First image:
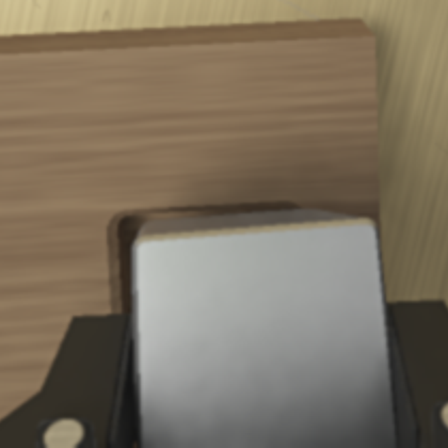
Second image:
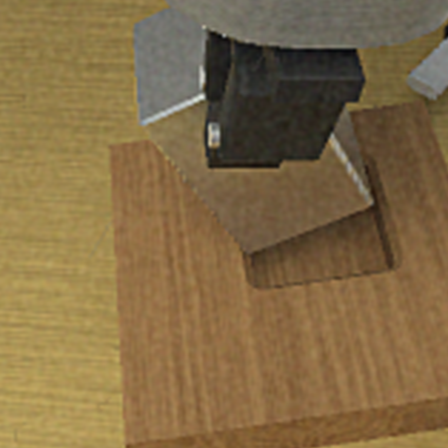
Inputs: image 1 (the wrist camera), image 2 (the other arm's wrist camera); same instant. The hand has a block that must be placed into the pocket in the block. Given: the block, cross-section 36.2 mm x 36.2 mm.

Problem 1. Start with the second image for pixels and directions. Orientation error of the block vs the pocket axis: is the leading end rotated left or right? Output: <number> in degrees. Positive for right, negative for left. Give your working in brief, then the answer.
Leading end at (298, 180)
50 mm back along its center line: (212, 55)
If it were straight, that would be at (294, 42)
The difference has a component of 82.2 px left
At about 4.4 px/mm, that's 82.2 / 4.4 = 18.7 mm
Its tail end leans asin(18.7 / 50) = 22° that way, so its leading end points right
Answer: 22
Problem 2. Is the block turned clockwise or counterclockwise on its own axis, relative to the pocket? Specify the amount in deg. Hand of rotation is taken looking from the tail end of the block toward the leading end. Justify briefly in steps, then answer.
Across its leading end, its midline runs from (240, 203) to (358, 155)
Matched to the pocket, that would run from (240, 203) to (358, 155)
So it's rolled about 0°
Answer: 0°
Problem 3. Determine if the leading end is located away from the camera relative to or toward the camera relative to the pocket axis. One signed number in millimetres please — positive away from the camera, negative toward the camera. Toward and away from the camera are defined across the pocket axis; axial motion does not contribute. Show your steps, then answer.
The second image: leading end at (298, 180), pocket at (313, 216)
The first image: leading end at (235, 310), pocket at (209, 300)
Let g be the gap along the axis, d the offset away from the second image's camera, and s the offset to the right in the second image
s ≈ -3.9 mm
In the second image it looks 9.7 mm out along the axis: 0.59 g + 0.81 d + 0.01 s = 9.7
In the first image it looks 5.1 mm across the axis (right is positive): 0.99 d - 0.12 s = 5.1
Solving: g = 10.1 mm, d = 4.7 mm
Answer: 4.7
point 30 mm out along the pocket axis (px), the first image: (209, 389)
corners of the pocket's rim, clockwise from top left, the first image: (115, 220), (295, 209), (301, 379), (124, 391)
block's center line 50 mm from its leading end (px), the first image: (261, 357)
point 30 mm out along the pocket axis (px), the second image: (312, 145)
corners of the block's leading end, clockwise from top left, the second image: (233, 158), (345, 110), (372, 205), (247, 254)
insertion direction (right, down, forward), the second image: [0.08, 0.63, 0.77]
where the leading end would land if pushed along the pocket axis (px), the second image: (298, 203)
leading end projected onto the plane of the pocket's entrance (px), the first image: (234, 284)
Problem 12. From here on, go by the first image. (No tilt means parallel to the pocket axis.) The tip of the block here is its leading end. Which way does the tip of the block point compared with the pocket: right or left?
Left
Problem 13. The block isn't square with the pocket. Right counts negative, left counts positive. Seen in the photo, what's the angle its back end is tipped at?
-3°
